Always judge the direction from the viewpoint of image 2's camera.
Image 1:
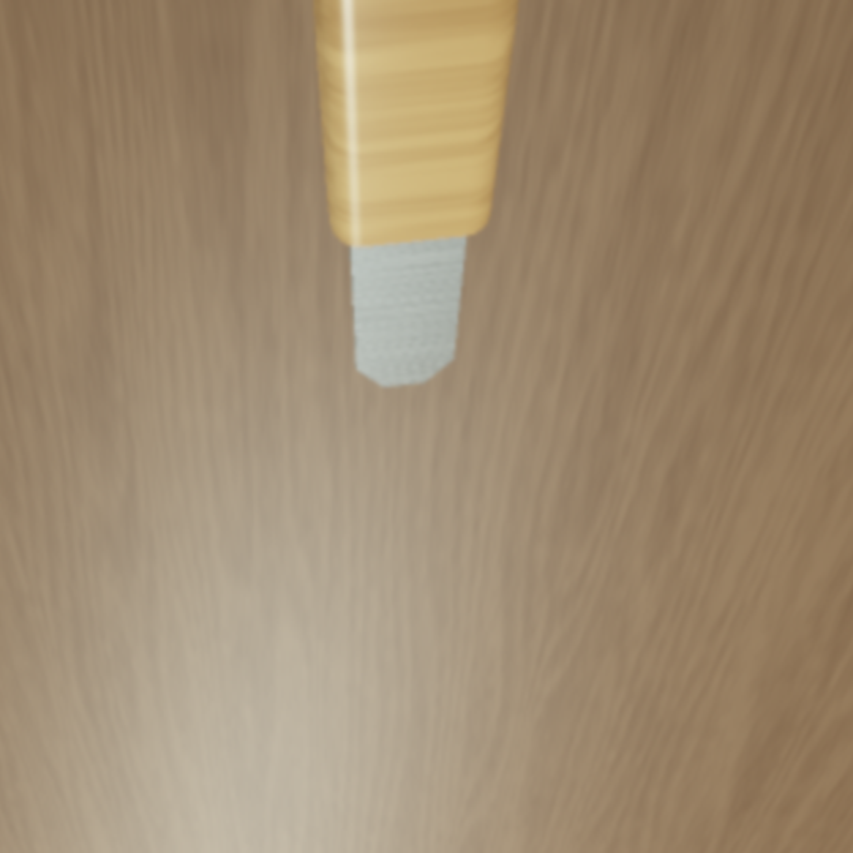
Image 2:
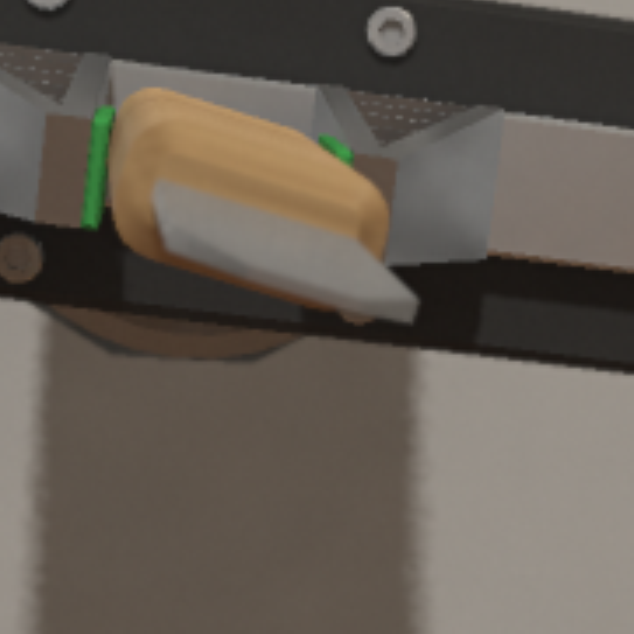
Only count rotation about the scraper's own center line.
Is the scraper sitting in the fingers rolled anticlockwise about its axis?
no

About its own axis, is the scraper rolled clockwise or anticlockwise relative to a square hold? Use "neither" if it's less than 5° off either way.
clockwise
